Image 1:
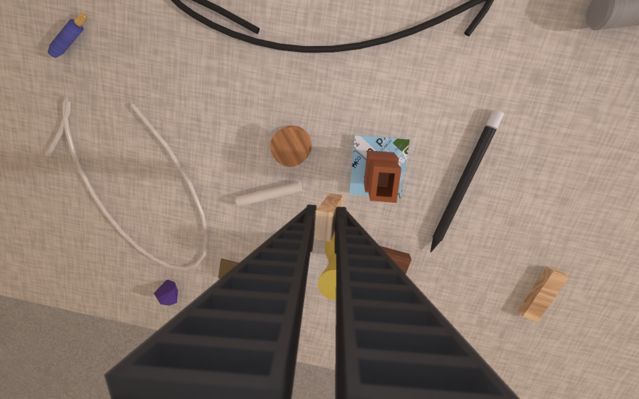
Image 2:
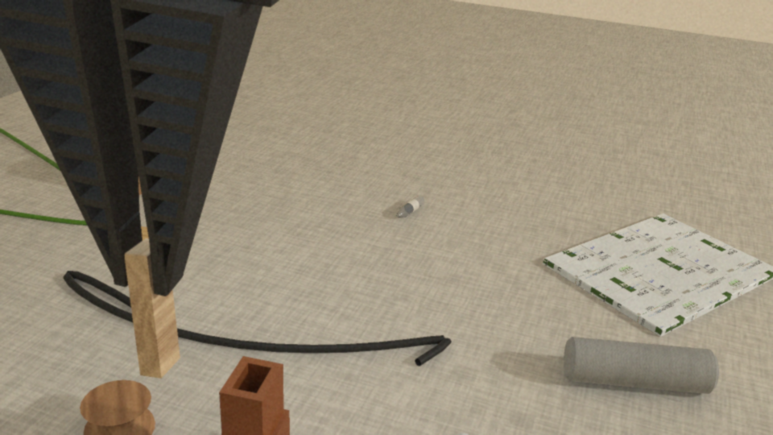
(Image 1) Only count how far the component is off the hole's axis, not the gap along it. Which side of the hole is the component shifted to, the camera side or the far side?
The far side, 8.0 mm.
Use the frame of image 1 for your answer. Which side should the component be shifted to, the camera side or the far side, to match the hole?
The camera side, 8.0 mm.
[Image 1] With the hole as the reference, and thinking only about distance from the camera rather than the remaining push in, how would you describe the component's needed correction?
Closer to the camera
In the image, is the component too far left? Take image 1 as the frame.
Yes
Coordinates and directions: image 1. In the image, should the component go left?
No
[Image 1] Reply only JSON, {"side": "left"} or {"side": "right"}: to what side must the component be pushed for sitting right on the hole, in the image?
{"side": "right"}
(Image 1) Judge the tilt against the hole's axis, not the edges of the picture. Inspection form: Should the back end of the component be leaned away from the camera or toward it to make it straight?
The back end should be leaned 7° away from the camera.
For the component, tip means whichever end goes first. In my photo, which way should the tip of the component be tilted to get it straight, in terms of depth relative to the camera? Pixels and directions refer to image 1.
Toward the camera
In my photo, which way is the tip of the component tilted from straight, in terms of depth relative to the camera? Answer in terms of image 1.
Away from the camera
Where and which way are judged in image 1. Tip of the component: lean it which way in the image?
Left
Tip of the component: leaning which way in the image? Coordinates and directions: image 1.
Right
